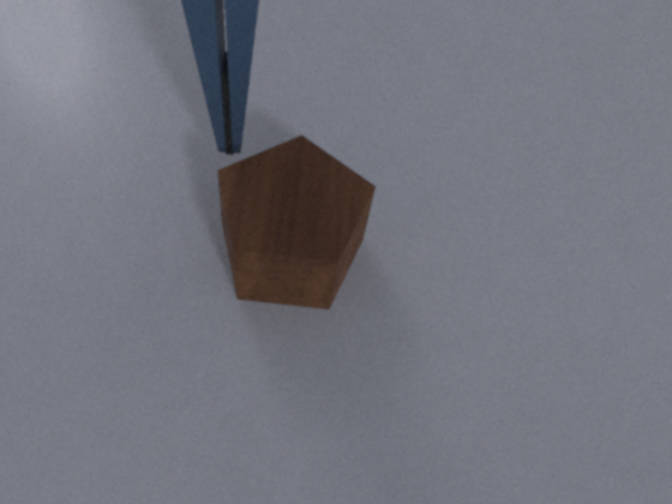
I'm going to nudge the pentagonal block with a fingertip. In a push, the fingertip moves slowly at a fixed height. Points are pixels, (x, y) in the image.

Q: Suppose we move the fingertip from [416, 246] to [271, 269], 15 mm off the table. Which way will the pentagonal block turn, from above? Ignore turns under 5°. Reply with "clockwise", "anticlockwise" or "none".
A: clockwise
